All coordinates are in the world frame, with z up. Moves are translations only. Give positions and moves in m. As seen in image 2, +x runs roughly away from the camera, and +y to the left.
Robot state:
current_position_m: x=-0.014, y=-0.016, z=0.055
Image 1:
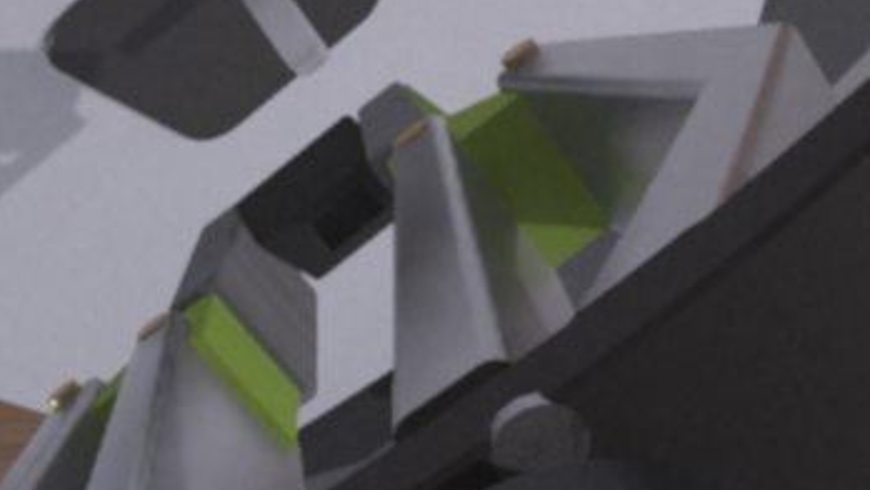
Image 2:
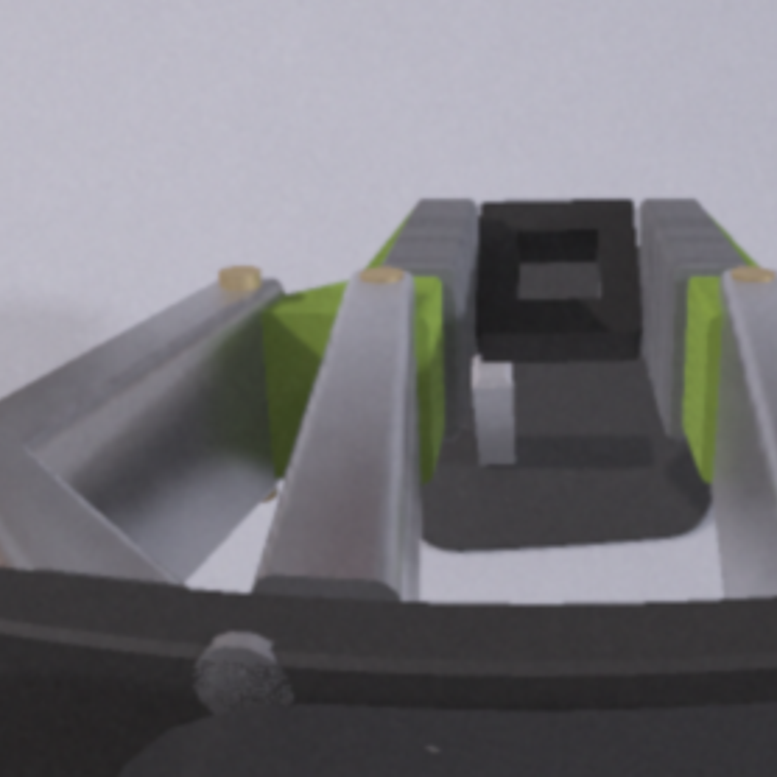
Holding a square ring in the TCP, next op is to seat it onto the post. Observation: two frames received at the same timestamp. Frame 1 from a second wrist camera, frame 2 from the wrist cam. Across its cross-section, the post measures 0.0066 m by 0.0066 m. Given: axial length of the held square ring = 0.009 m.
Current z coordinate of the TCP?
0.055
